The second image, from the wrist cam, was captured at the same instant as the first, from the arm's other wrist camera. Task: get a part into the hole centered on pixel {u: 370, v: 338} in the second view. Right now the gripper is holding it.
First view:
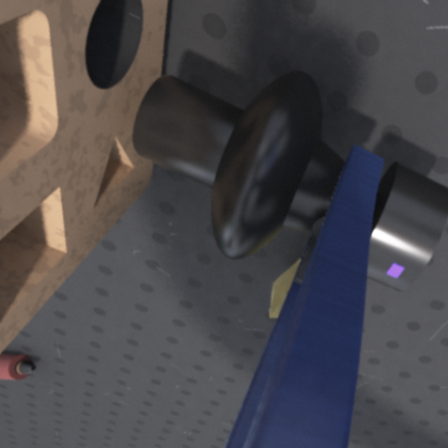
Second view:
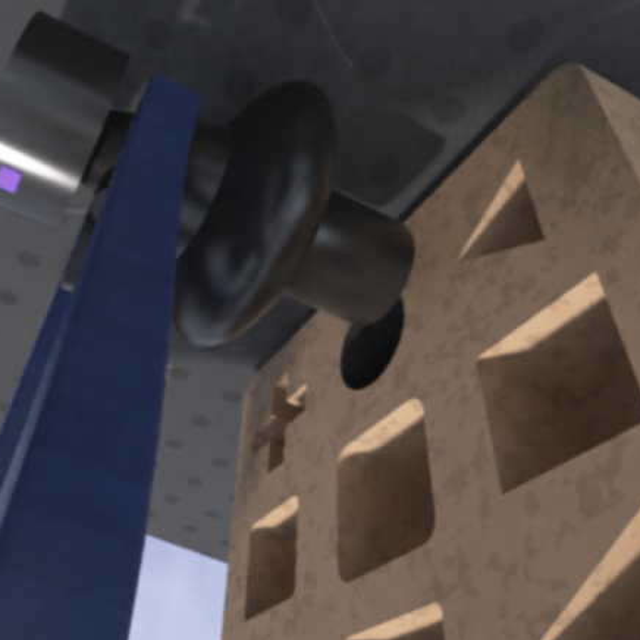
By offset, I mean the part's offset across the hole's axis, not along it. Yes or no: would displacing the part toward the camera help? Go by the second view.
No
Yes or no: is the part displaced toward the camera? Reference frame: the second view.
Yes
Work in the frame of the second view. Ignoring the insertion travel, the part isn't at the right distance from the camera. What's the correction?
Move it farther from the camera.
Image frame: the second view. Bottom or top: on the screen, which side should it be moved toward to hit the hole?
bottom
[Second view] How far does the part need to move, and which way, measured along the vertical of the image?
14.1 mm toward the bottom
